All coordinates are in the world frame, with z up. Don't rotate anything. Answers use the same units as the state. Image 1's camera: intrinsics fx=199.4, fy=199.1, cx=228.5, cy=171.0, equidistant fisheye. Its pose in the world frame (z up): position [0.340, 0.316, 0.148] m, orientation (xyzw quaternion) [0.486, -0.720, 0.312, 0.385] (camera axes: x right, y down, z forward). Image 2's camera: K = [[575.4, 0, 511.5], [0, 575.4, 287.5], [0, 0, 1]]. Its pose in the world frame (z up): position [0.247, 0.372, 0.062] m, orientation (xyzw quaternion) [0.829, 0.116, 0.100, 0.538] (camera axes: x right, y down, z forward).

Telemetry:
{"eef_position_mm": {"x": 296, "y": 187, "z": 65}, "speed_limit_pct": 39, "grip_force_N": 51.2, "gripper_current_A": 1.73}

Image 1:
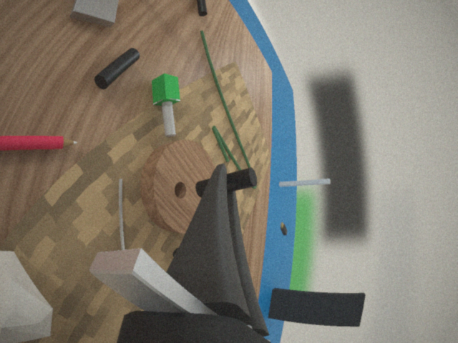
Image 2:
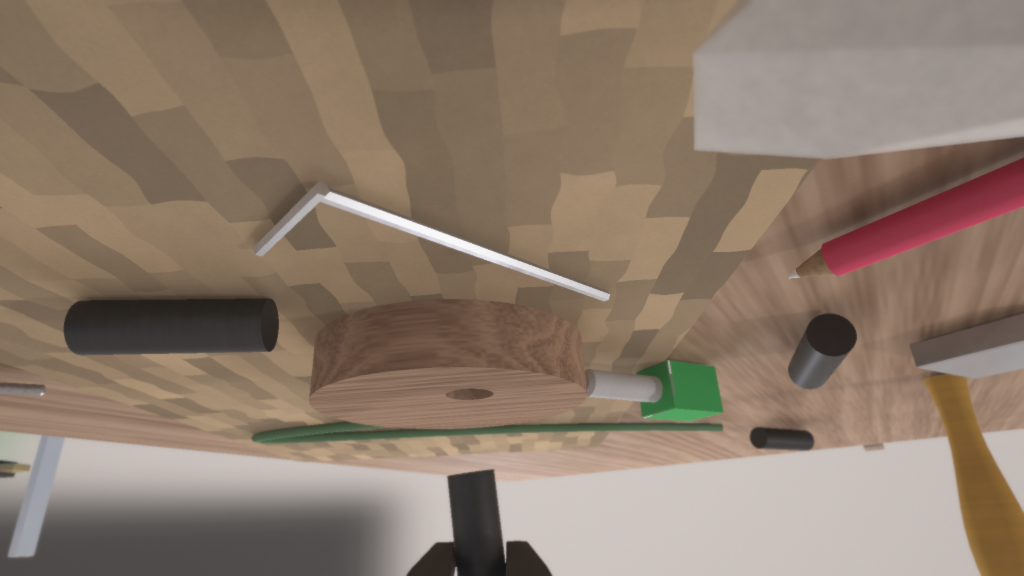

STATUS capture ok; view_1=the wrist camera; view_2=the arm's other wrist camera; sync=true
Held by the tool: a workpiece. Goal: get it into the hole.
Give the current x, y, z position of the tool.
{"x": 296, "y": 187, "z": 65}
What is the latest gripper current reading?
1.73 A
